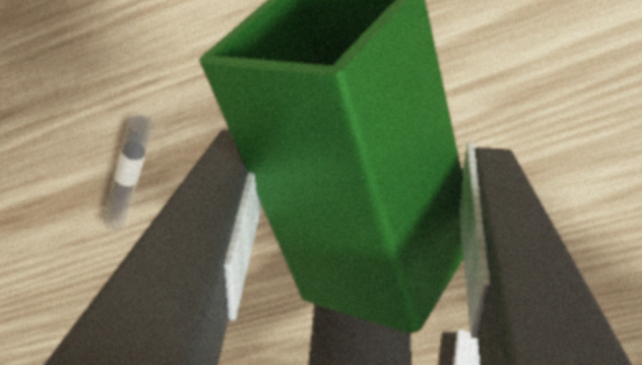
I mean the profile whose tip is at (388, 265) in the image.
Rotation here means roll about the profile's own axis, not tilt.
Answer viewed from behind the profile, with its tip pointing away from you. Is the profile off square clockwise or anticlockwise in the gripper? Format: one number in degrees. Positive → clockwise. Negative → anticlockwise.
28
